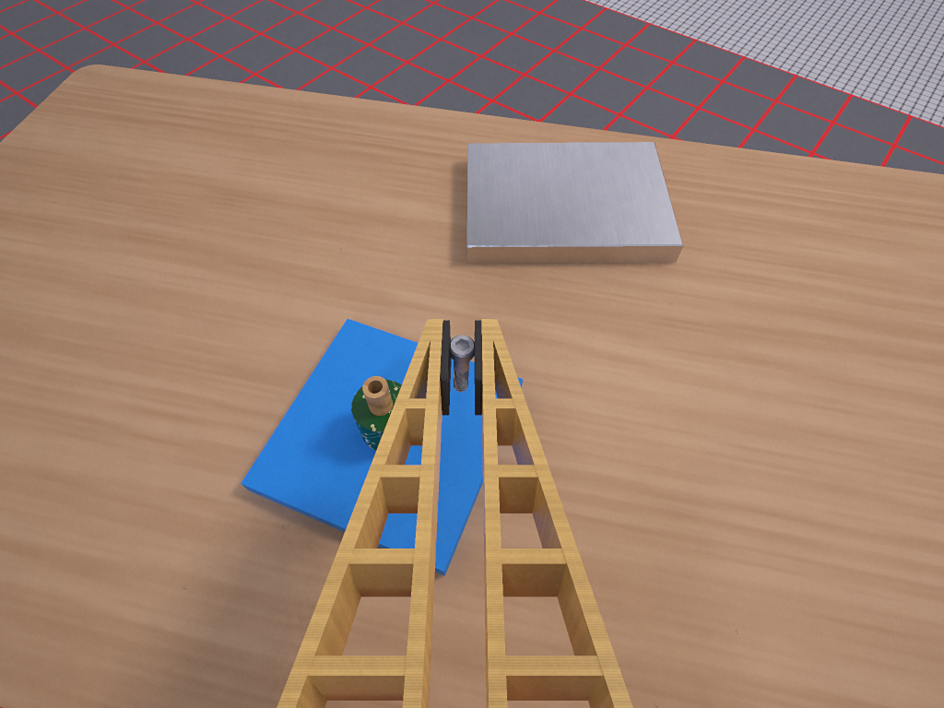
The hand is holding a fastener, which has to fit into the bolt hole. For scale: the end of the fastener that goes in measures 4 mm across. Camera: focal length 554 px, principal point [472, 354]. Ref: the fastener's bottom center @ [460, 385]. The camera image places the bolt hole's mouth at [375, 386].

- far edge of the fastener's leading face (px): [459, 379]
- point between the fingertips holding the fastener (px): [462, 338]
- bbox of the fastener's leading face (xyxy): [453, 379, 468, 392]
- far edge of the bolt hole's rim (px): [374, 380]
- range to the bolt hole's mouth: 18.5 cm
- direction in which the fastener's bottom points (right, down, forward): [-0.04, 0.52, 0.86]
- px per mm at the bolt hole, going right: 3.1
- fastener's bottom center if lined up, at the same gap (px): [358, 334]
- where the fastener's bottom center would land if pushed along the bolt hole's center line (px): [462, 432]
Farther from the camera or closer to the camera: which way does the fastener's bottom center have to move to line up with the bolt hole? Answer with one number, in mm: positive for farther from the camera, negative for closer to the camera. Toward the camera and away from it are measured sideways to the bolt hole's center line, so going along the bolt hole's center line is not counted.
+22
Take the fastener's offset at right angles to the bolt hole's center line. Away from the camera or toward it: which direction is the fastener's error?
Toward the camera.
